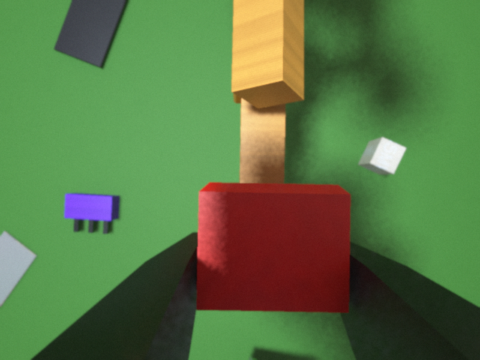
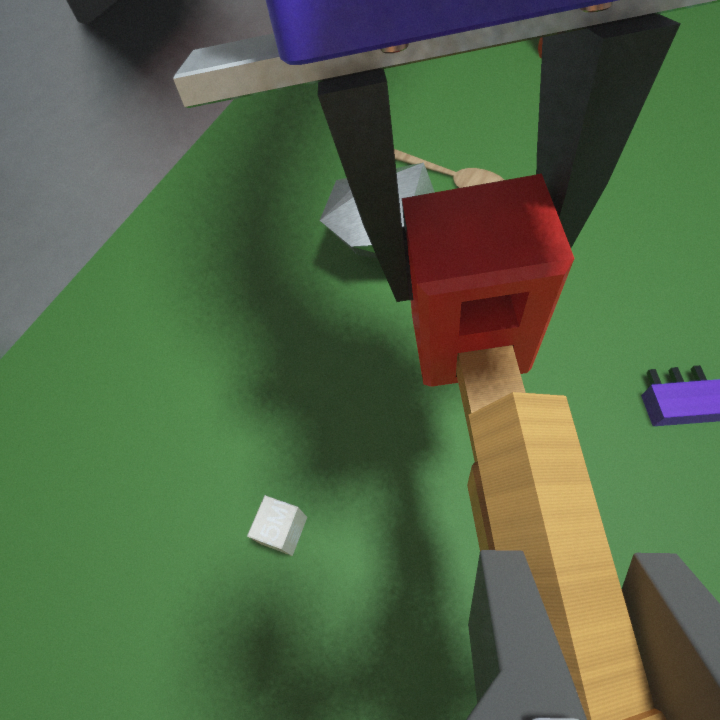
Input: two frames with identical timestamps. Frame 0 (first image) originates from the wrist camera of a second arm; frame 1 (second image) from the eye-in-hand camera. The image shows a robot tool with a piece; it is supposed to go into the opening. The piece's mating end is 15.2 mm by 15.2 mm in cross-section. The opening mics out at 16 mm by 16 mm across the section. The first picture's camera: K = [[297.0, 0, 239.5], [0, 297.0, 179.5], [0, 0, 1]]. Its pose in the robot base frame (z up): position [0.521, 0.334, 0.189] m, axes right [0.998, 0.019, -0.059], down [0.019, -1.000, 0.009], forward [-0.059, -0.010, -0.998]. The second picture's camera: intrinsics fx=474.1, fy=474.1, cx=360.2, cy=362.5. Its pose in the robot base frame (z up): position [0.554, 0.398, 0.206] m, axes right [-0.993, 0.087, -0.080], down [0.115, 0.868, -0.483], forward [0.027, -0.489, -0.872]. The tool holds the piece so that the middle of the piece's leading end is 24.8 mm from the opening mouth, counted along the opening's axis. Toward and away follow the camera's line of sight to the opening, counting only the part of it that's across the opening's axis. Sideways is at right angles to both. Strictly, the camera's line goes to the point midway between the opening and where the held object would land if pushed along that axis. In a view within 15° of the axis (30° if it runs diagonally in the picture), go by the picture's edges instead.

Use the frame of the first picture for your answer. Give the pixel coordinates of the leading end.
(268, 96)
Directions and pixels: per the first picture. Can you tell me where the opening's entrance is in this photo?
(267, 183)
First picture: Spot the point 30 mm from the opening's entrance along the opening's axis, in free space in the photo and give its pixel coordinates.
(269, 77)
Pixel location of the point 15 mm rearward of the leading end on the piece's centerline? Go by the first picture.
(269, 45)
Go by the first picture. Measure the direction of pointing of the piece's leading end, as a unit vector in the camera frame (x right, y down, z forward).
[-0.02, 0.99, -0.10]
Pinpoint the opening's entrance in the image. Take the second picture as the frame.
(491, 315)
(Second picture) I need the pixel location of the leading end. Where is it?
(515, 405)
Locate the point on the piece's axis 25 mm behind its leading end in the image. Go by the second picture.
(543, 520)
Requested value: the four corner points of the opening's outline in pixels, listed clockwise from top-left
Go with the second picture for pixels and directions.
(461, 302), (529, 291), (519, 326), (458, 336)
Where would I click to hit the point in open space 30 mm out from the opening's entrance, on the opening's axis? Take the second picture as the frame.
(521, 427)
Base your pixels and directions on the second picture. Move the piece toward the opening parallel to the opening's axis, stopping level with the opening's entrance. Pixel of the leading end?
(491, 314)
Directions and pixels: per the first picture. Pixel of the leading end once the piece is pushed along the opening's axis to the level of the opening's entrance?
(267, 183)
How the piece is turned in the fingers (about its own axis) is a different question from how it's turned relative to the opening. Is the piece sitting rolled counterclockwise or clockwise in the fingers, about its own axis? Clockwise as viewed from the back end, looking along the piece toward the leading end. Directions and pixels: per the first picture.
clockwise
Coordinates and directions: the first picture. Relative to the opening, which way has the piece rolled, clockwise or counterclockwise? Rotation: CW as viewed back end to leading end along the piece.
clockwise
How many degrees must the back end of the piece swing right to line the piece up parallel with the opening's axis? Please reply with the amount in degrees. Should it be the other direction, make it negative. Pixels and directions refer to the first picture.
0
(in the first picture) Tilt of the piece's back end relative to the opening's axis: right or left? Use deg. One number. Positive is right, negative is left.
0
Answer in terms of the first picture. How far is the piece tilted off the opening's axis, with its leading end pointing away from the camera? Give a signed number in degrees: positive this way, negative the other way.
-5
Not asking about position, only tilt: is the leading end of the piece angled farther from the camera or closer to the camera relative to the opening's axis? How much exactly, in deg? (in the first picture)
5 degrees closer
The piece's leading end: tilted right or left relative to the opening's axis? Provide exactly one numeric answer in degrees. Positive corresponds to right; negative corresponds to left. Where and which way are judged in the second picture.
1
